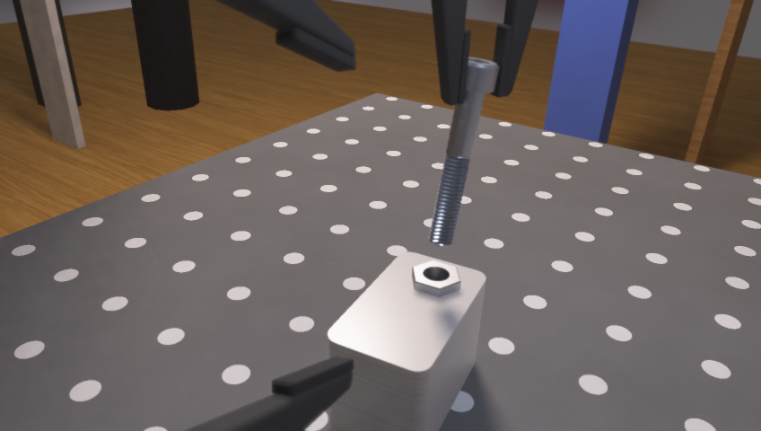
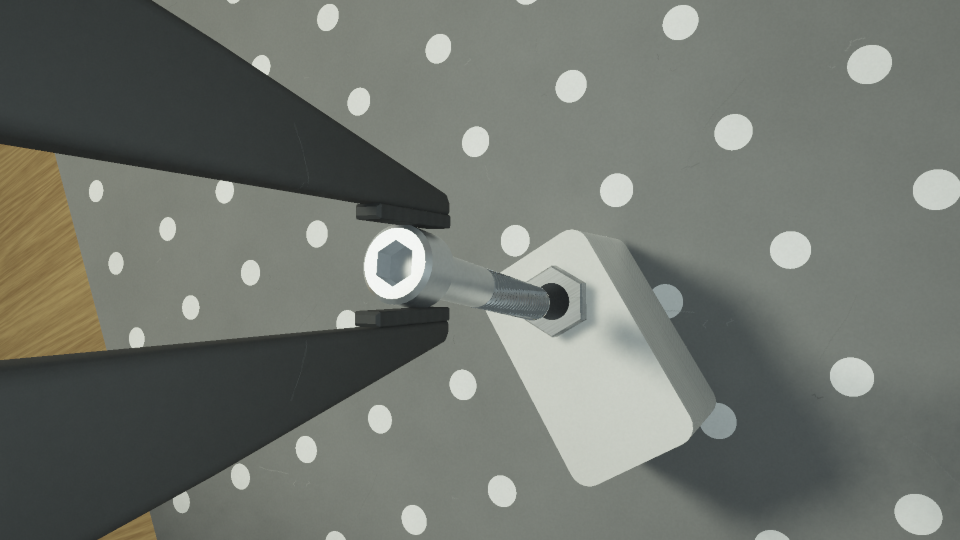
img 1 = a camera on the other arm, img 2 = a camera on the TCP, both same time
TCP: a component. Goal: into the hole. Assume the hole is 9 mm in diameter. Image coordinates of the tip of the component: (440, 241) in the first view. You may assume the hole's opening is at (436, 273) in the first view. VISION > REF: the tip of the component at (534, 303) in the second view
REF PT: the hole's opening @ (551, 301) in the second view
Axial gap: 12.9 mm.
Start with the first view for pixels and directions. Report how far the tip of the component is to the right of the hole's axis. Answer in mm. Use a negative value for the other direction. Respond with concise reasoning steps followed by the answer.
Tip at (440, 241), hole at (436, 273)
Gap along the axis ≈ 12.9 mm
Pushed straight in, it lands at (437, 274)
Its miss has a component of 1.1 px to the right
Scale that way ≈ 3.04 px/mm
Offset = 1.1 / 3.04 = 0.4 mm
So: 0.4
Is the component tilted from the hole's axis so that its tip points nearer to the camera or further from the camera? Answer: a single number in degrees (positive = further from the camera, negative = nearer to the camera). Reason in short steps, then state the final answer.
If it were straight, the component would be seen about 60° from end-on
It's seen about 65° from end-on
Its tail end leans 65 - 60 = 5° further from the camera, so its tip points nearer to the camera
So: -5
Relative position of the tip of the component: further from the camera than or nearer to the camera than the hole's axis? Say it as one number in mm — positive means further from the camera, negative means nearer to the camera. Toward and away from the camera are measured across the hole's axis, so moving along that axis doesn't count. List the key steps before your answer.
The first view: tip at (440, 241), hole at (436, 273)
The second view: tip at (534, 303), hole at (551, 301)
Let g be the gap along the axis, d the offset away from the first view's camera, and s the offset to the right in the first view
s ≈ 0.4 mm
In the first view it looks 10.5 mm out along the axis: 0.84 g + 0.55 d = 10.5
In the second view it looks 0.1 mm across the axis (down is positive): -0.7 d - 0.71 s = 0.1
Solving: g = 12.9 mm, d = -0.5 mm
So: -0.5
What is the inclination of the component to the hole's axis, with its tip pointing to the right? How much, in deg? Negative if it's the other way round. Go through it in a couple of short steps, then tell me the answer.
Tip at (440, 241)
50 mm back along its center line: (472, 86)
If it were straight, that would be at (454, 87)
The difference has a component of 18.6 px to the right
At about 3.55 px/mm, that's 18.6 / 3.55 = 5.2 mm
Its tail end leans asin(5.2 / 50) = 6° that way, so its tip points to the left
So: -6
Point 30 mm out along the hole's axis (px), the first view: (443, 191)
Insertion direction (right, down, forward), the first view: [-0.03, 0.88, 0.47]
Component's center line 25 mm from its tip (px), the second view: (486, 289)
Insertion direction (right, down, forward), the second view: [0.45, 0.02, 0.89]
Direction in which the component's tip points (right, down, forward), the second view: [0.44, 0.15, 0.89]
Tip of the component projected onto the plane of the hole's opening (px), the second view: (554, 301)
